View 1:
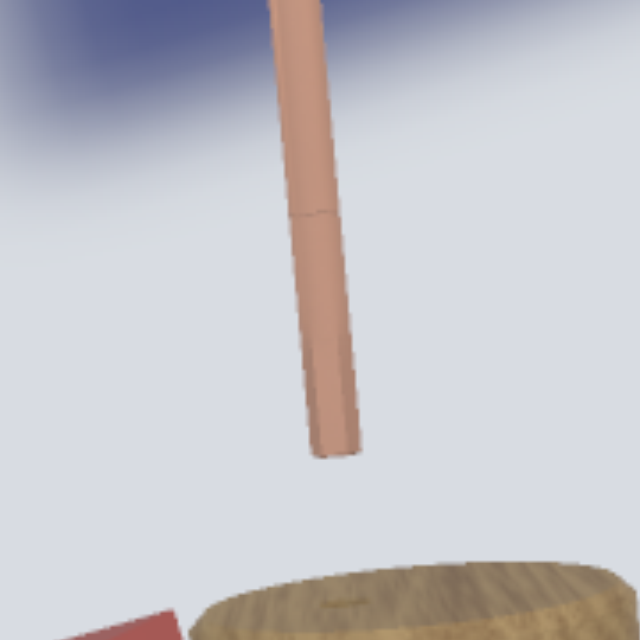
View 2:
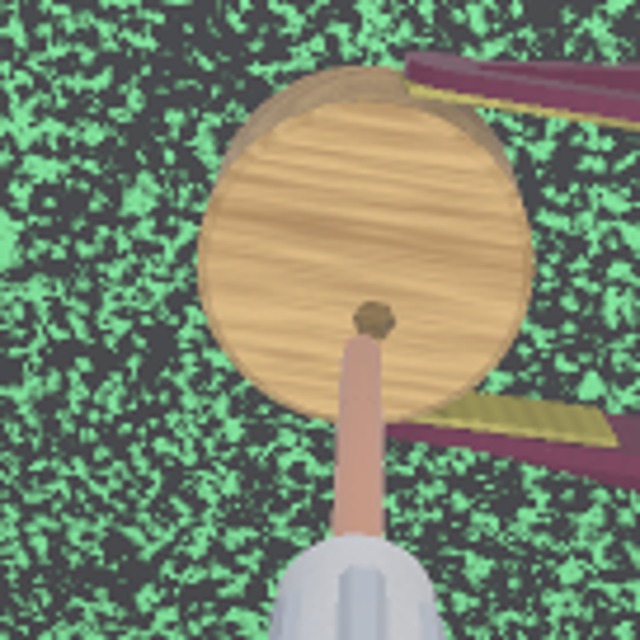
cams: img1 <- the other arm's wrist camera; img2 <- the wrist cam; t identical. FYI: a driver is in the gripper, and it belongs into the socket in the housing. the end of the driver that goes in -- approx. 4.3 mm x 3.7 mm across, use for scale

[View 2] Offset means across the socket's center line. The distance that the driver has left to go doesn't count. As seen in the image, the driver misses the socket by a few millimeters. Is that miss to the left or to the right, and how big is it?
To the left, 1 mm
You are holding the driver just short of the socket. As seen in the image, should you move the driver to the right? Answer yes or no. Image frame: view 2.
Yes
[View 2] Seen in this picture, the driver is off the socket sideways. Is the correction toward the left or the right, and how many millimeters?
Toward the right, 1 mm
